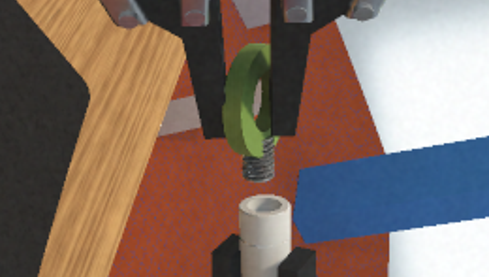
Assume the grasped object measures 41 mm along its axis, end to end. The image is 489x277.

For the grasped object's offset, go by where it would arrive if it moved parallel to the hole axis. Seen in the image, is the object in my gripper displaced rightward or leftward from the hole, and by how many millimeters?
Leftward, 1.7 mm
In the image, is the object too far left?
Yes
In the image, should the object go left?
No
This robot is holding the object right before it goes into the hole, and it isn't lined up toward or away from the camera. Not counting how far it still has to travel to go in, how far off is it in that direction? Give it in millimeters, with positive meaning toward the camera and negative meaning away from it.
+2.2 mm
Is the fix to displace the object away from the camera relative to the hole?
Yes
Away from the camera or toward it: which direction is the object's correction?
Away from the camera.
